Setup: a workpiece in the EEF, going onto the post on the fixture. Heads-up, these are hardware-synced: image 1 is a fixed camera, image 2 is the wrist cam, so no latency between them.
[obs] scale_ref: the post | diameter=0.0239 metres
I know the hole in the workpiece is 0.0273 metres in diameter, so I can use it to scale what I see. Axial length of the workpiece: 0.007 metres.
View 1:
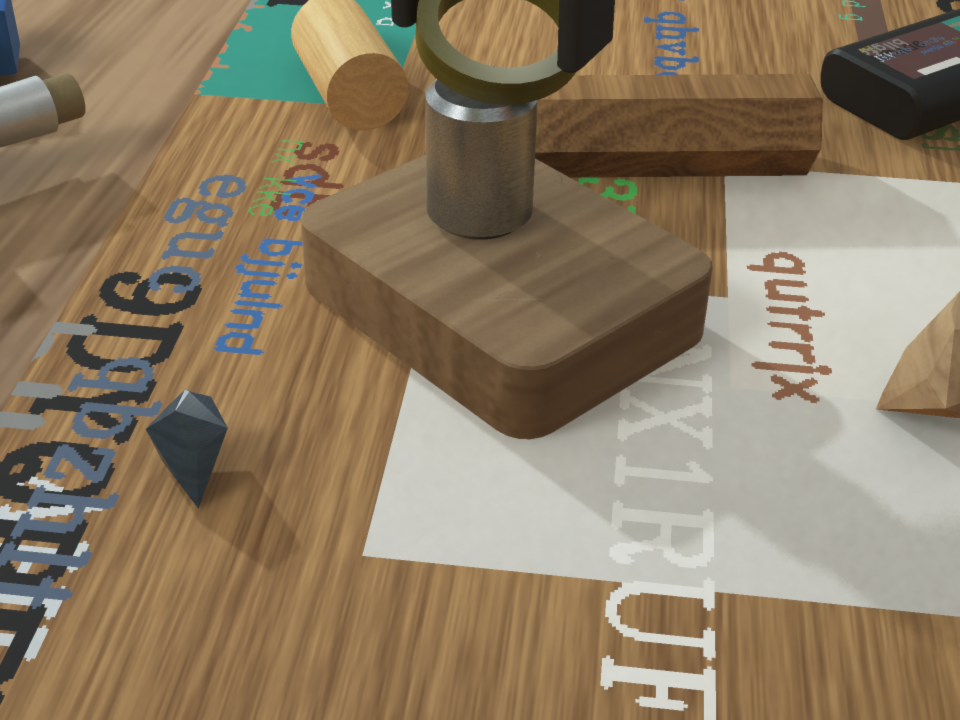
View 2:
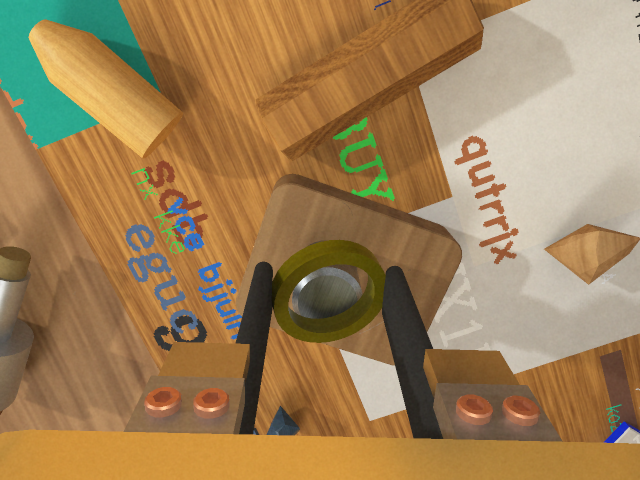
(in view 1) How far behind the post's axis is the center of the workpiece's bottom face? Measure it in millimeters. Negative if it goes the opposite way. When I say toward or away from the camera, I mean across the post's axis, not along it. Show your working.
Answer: View 1: leading end at (499,40), post at (481,86)
View 2: leading end at (326,286), post at (327,303)
Let g be the gap along the axis, d the offset away from view 1's camera, and s the offset to the right in view 1
s ≈ 3.5 mm
In view 1 it looks 9.6 mm out along the axis: 0.89 g + 0.46 d = 9.6
In view 2 it looks -5.2 mm out along the axis: 0.43 g - 0.83 d - 0.36 s = -5.2
Solving: g = 6.6 mm, d = 8.2 mm
Answer: 8.2
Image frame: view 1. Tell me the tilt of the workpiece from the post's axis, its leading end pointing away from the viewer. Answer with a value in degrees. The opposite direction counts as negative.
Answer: 21
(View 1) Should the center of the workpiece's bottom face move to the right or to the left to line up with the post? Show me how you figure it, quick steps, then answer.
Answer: Leading end at (499,40), post at (481,86)
Gap along the axis ≈ 6.6 mm
Pushed straight on, it lands at (498,69)
Its miss has a component of 16.6 px to the right
Scale that way ≈ 4.69 px/mm
Offset = 16.6 / 4.69 = 3.5 mm
Answer: Left
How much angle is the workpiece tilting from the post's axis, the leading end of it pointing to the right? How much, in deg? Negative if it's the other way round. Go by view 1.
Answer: -5
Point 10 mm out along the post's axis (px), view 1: (482,42)
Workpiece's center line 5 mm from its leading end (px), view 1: (502,24)
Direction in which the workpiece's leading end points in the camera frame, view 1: [-0.09, 0.51, 0.86]
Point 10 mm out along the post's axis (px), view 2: (328,316)
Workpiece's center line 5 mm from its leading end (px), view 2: (330,296)
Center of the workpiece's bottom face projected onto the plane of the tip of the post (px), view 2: (326,278)
